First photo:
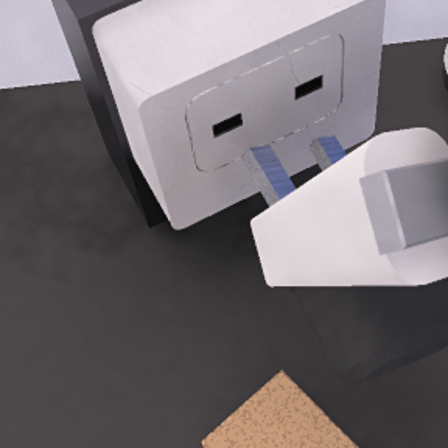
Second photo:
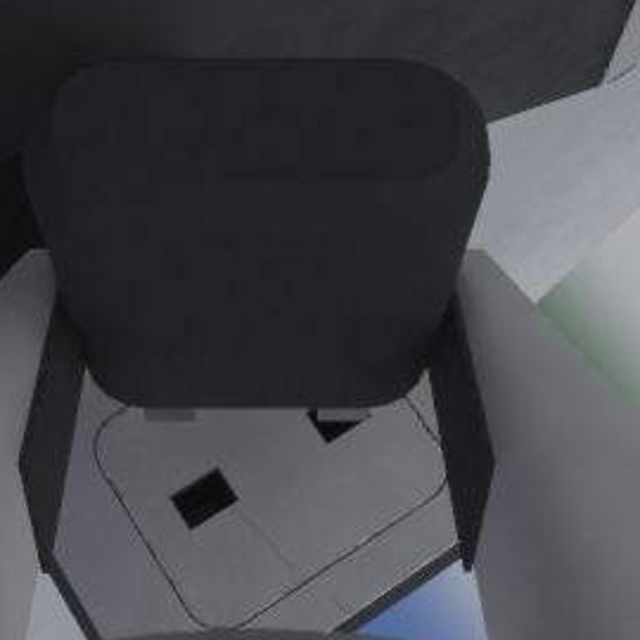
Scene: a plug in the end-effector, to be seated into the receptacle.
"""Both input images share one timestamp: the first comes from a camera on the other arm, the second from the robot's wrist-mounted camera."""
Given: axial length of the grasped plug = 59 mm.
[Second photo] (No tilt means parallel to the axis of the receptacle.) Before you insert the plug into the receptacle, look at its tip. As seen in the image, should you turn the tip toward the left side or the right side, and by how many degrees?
The left side, 5 degrees

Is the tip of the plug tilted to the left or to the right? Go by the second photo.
The tip is tilted to the right.

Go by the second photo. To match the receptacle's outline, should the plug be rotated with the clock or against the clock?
against

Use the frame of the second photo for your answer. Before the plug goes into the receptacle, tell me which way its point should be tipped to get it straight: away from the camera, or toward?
Away

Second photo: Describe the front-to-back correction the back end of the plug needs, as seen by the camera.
Leaning toward the camera

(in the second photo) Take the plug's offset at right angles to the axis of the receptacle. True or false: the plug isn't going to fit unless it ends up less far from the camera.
True

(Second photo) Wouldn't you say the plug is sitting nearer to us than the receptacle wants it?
No

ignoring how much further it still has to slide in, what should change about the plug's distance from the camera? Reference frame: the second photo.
make it closer

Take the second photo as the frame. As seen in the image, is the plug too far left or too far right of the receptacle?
Too far left
